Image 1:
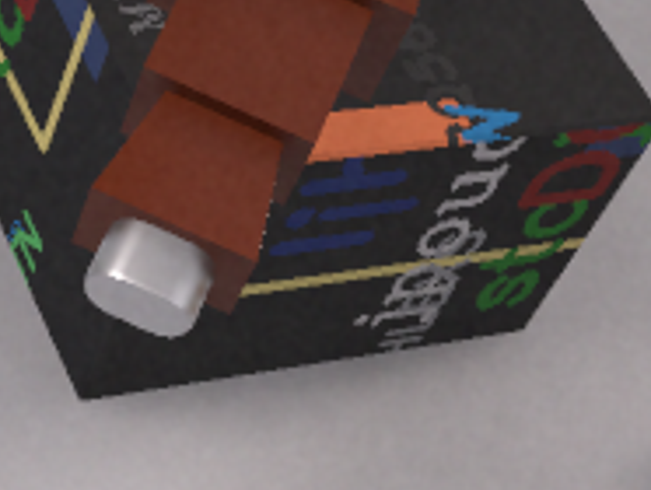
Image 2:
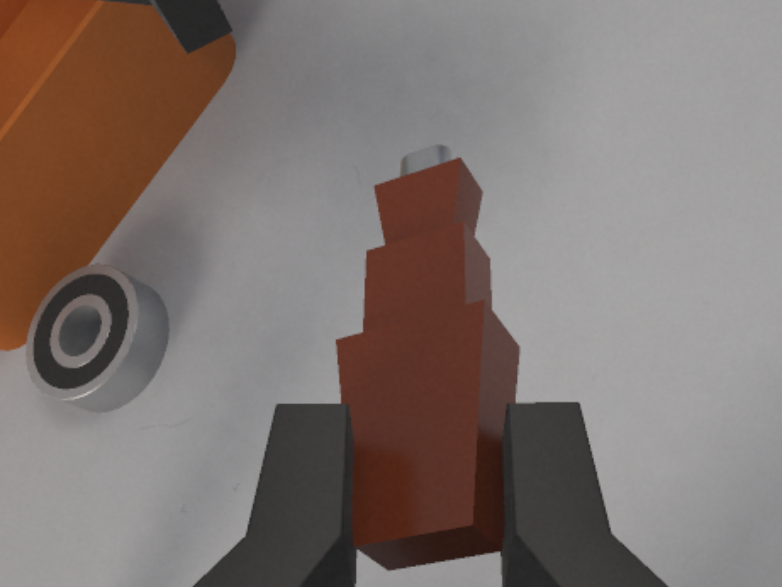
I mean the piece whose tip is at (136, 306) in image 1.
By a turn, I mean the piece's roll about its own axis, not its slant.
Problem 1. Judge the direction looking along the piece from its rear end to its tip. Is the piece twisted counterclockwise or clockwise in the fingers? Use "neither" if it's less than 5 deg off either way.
counterclockwise

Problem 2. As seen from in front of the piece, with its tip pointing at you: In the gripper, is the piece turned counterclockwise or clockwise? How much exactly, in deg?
clockwise, 25.4 deg

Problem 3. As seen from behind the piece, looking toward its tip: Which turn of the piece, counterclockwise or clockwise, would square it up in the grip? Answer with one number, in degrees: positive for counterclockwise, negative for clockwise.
-25.4

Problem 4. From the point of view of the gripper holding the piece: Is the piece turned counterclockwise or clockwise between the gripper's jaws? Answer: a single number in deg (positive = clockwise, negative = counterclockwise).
-25.4
